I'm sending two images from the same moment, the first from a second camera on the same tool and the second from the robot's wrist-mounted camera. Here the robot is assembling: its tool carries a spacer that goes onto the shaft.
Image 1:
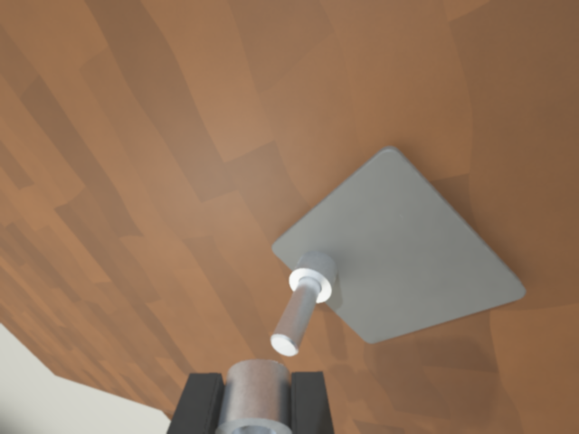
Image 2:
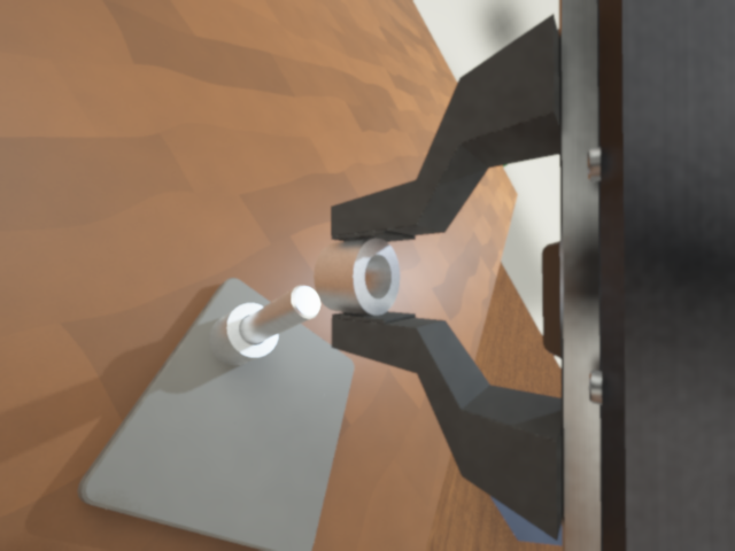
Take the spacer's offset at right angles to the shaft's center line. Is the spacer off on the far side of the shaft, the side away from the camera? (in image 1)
No
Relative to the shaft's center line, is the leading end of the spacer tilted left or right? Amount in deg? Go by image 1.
Left, 21°
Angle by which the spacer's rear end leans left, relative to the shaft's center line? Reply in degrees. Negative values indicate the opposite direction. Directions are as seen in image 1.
-21
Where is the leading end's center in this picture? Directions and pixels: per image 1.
(259, 376)
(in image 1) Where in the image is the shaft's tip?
(283, 346)
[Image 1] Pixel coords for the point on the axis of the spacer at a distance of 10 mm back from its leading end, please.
(256, 412)
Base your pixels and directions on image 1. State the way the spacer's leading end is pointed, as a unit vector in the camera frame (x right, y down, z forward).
[-0.01, -0.50, 0.87]
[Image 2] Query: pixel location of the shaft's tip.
(307, 300)
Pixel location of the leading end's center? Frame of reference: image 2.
(339, 276)
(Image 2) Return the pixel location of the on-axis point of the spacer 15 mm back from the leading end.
(378, 276)
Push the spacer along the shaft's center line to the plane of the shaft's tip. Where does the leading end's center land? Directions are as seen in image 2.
(311, 292)
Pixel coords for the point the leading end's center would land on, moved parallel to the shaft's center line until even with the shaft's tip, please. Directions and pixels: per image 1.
(276, 340)
